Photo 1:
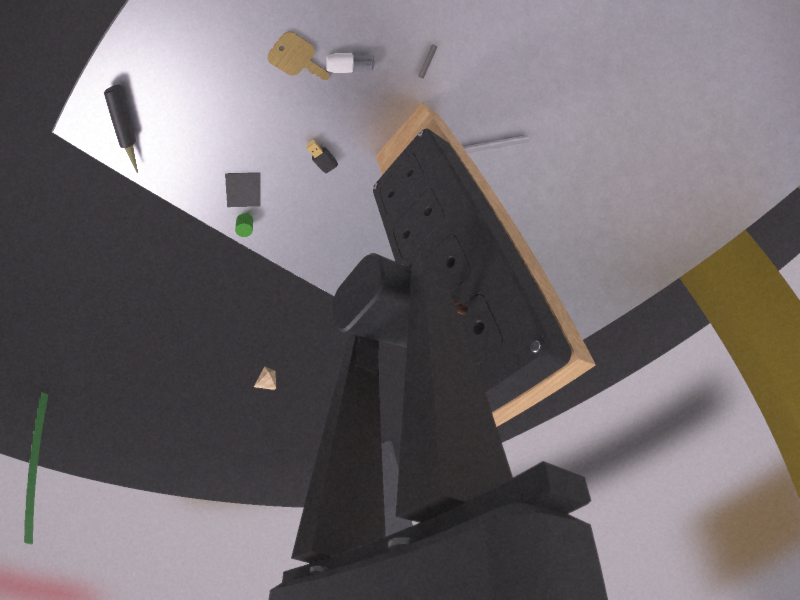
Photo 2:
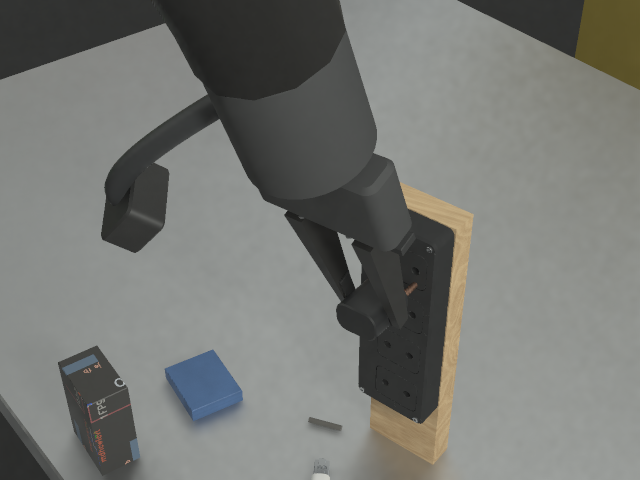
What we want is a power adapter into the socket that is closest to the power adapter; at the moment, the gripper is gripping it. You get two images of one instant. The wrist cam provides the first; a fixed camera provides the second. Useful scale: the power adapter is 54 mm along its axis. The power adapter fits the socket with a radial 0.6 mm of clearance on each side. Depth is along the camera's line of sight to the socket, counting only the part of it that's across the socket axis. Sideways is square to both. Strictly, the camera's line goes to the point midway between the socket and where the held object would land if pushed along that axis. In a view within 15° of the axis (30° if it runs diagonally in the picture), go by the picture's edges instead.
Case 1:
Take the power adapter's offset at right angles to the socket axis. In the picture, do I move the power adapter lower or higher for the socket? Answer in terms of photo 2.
Move it higher in the picture.
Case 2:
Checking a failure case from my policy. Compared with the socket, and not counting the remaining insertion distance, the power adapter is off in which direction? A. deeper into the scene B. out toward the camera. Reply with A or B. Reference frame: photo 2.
A
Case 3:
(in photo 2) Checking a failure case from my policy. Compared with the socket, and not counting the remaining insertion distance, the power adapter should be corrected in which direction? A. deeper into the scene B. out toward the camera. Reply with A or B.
B
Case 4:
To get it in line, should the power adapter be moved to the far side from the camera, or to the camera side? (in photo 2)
To the camera side, 7.4 mm.
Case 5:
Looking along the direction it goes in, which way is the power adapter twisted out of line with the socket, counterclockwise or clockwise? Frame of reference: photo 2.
It's twisted 3° counterclockwise out of line.
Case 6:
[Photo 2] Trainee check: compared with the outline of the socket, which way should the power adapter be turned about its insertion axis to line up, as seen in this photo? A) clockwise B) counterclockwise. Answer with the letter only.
A
